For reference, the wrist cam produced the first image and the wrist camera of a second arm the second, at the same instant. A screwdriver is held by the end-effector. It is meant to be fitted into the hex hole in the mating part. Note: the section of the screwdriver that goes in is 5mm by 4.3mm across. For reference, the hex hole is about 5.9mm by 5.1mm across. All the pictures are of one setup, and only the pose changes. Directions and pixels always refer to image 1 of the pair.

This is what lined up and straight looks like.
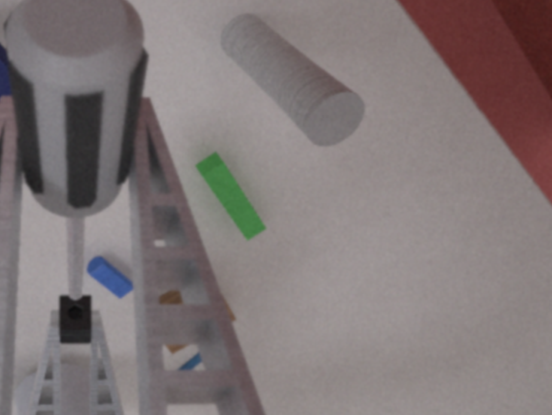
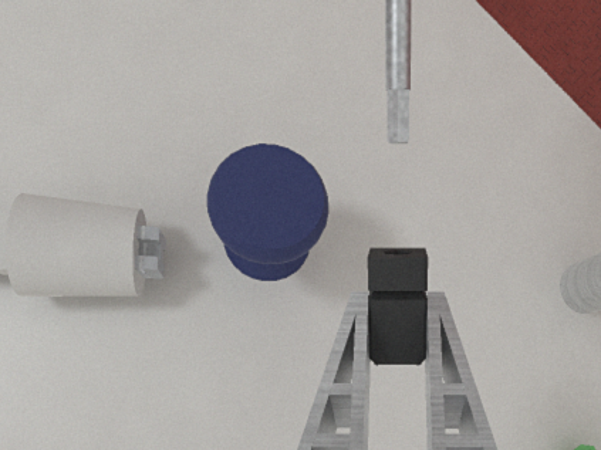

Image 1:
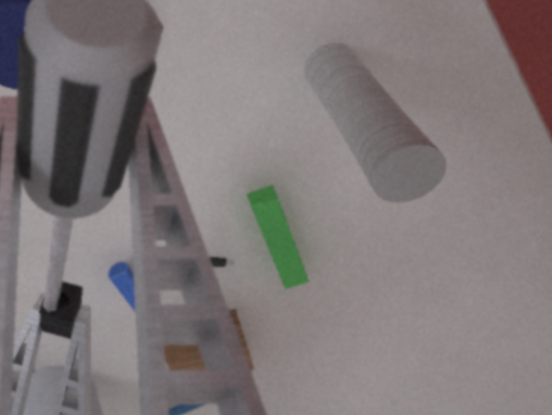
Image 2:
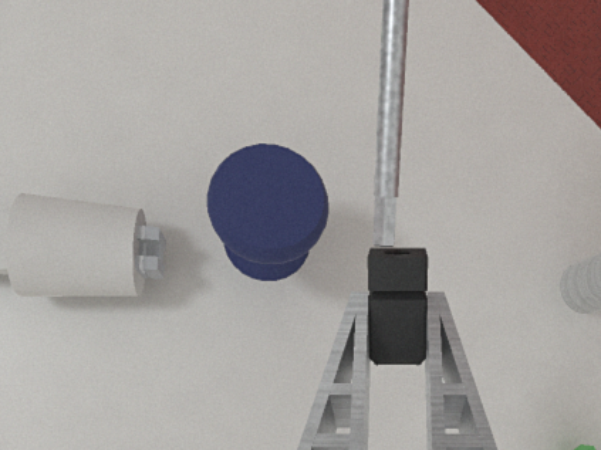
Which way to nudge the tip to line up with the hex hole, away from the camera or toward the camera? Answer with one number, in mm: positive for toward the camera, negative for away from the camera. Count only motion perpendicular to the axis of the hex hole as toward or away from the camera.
-2.2

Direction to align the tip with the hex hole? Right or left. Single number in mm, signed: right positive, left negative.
+3.8
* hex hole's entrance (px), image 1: (61, 299)
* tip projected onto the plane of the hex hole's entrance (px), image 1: (50, 306)
